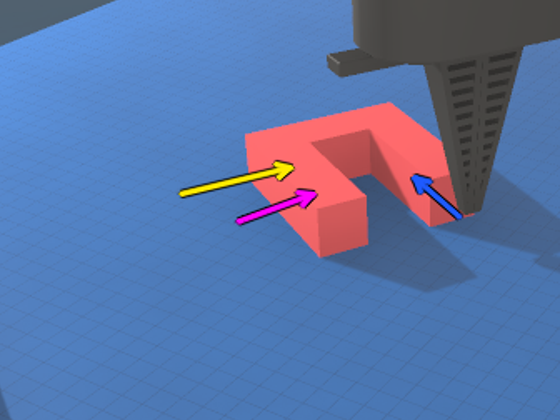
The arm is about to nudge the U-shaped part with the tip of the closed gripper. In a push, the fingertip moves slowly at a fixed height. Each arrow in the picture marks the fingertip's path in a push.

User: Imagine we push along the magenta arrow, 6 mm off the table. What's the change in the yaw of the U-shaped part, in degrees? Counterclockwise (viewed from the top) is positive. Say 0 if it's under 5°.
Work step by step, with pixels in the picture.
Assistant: The push goes from (238, 221) to (313, 194).
In the picture, it goes mostly right.
The center of mass is at (353, 169). Projected to the push's height, it's at (353, 181).
The push's line passes through the center of mass.
Pushing right, through the center of mass, slides it with almost no turn.
Answer: 0
